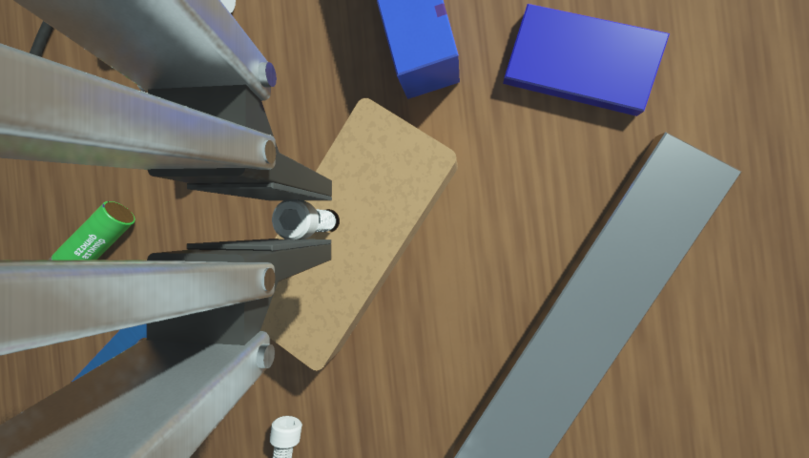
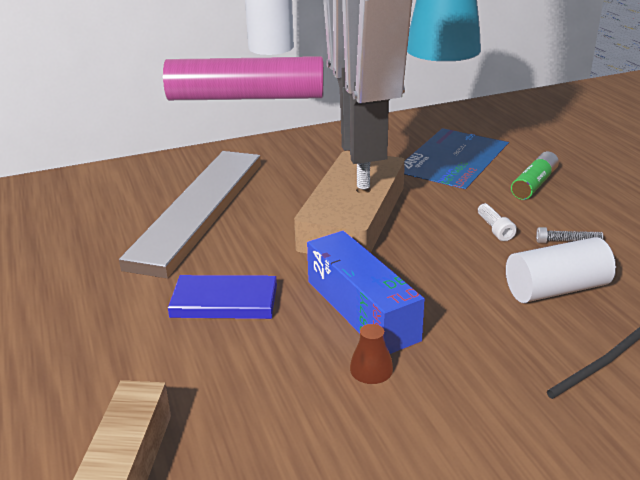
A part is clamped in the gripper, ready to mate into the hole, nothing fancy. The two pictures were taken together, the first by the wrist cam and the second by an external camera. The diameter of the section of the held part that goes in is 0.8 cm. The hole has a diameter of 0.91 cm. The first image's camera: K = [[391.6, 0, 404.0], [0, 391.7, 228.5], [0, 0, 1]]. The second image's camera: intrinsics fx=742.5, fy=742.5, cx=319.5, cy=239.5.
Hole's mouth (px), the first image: (328, 220)
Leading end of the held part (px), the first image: (325, 221)
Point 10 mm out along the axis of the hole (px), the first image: (318, 220)
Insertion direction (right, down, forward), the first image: [0.16, 0.00, 0.99]
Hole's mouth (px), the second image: (363, 190)
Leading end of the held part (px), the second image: (363, 186)
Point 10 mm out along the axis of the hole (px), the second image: (363, 175)
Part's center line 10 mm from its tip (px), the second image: (363, 171)
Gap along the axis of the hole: 2.7 mm
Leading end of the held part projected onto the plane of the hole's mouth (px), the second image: (363, 190)
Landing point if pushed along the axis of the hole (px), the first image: (328, 221)
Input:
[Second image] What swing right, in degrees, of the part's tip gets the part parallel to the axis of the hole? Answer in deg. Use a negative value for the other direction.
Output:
0
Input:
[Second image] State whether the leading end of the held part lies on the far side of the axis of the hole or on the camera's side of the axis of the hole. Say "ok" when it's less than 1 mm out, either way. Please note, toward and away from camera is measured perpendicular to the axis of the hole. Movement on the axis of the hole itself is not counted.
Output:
ok
